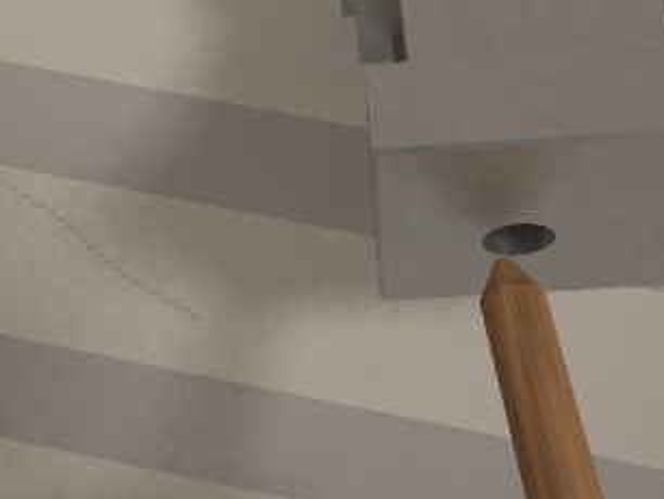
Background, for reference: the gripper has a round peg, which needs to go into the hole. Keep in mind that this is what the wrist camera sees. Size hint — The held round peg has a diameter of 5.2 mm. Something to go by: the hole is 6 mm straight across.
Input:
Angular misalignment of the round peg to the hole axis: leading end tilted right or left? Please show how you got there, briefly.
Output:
Leading end at (502, 260)
10 mm back along its center line: (535, 386)
If it were straight, that would be at (523, 387)
The difference has a component of 11.5 px right
At about 13.68 px/mm, that's 11.5 / 13.68 = 0.8 mm
Its tail end leans asin(0.8 / 10) = 5° that way, so its leading end points left
=> left

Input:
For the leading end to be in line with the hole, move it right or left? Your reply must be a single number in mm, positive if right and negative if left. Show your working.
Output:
Leading end at (502, 260), hole at (517, 240)
Gap along the axis ≈ 1.8 mm
Pushed straight in, it lands at (498, 240)
Its miss has a component of 18.8 px left
Scale that way ≈ 12.46 px/mm
Offset = 18.8 / 12.46 = 1.5 mm
=> 1.5

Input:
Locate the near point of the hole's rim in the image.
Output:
(515, 224)

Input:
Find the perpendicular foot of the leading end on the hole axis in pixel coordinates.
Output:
(521, 260)
